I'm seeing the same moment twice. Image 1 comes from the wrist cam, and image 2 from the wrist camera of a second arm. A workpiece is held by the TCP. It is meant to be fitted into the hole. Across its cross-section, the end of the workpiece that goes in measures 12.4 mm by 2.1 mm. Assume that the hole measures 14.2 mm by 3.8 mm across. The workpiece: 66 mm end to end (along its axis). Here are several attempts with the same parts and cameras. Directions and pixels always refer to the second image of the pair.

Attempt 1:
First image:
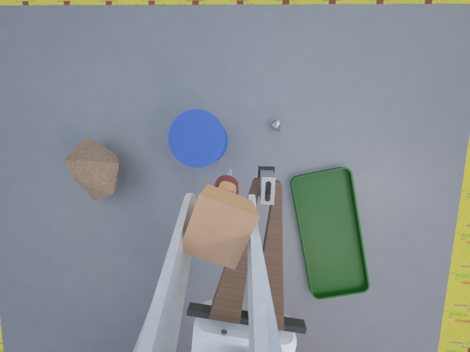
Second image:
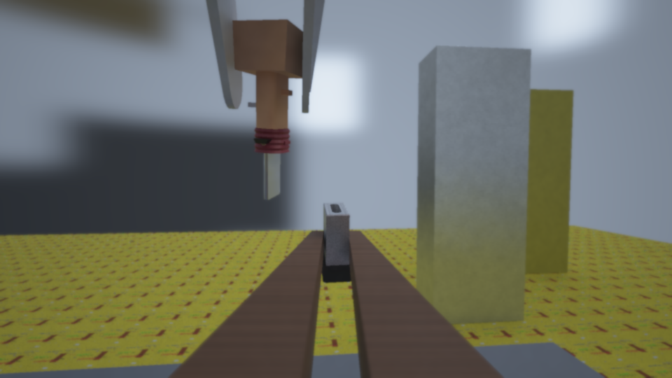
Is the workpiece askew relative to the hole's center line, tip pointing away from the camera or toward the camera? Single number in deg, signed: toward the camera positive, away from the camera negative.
-3

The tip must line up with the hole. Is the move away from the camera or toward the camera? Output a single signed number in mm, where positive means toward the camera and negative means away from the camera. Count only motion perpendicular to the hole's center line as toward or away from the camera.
10.1

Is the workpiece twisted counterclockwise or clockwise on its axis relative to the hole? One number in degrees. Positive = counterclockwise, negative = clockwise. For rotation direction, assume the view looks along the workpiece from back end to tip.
-20

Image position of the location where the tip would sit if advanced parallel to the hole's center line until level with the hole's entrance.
[272, 203]

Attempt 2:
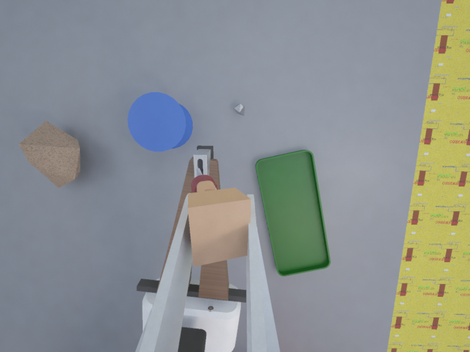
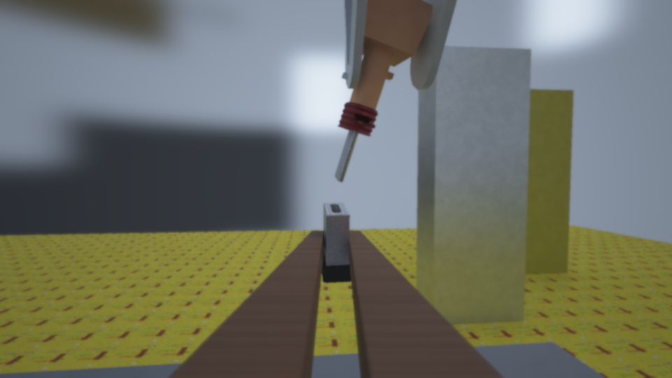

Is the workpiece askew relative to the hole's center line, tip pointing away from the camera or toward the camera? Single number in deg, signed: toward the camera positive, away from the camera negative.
1

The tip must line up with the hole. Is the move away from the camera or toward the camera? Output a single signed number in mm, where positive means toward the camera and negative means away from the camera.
-1.8

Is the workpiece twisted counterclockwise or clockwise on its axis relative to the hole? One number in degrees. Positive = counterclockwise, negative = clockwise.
2

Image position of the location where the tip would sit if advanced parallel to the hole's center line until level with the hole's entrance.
[338, 209]

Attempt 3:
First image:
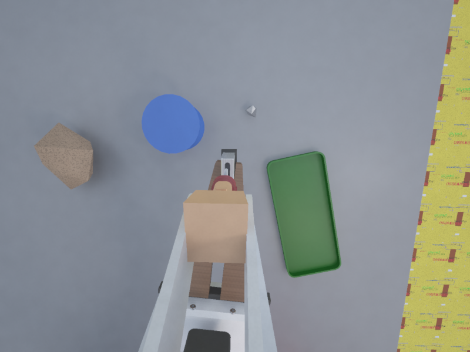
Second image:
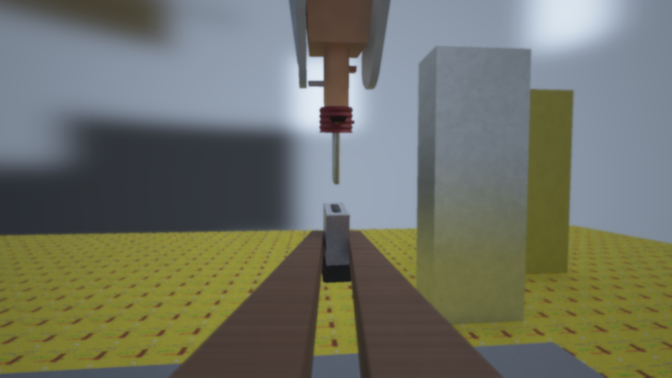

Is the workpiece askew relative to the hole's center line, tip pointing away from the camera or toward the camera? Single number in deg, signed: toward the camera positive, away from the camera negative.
0

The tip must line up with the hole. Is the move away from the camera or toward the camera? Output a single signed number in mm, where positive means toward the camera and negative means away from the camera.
0.0

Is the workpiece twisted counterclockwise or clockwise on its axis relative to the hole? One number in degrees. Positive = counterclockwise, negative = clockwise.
0

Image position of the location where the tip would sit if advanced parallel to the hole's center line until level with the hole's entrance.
[335, 208]
